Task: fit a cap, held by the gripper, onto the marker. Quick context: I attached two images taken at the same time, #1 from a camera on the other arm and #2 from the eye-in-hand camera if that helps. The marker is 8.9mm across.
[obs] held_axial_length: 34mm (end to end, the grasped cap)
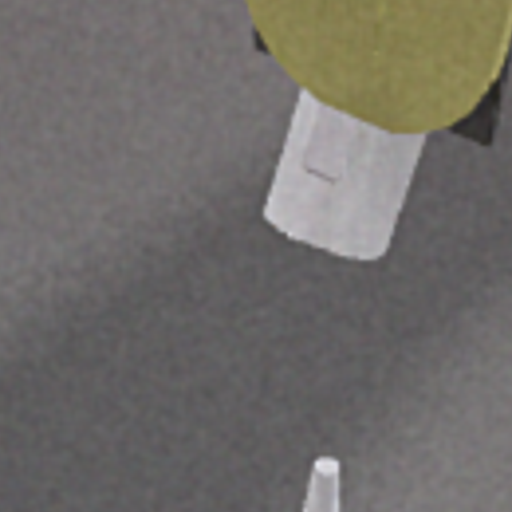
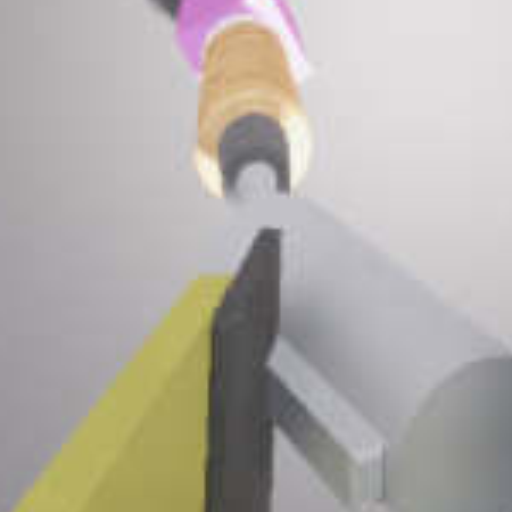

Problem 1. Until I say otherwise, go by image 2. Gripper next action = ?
Swing the cap's back end 20.0° left and 7.0° toward the camera, pivoting on its leading end. Shift the cap 1 mm left and 3 mm away from the camera. Then push it straight on.
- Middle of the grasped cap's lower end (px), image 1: x=324, y=233
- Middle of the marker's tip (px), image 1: x=326, y=466
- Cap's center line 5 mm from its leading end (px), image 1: x=340, y=184
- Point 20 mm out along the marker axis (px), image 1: x=345, y=315
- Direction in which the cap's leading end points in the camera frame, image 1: [-0.31, 0.84, 0.45]
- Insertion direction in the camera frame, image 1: [-0.09, 0.69, 0.71]
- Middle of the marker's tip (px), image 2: x=259, y=209
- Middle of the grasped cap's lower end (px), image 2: x=271, y=263
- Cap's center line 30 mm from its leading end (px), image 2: x=447, y=424
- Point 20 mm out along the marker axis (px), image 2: x=265, y=272
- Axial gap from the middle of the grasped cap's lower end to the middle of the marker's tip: 28 mm
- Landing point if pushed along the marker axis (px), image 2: x=261, y=177
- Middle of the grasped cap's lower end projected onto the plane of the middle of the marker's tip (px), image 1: x=300, y=454
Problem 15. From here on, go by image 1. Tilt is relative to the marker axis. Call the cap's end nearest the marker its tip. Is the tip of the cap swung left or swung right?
It's swung left.
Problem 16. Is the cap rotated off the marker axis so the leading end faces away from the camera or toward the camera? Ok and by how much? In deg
Toward, 17.8°
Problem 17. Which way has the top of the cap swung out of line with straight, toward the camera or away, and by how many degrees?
Away from the camera, 17.8°
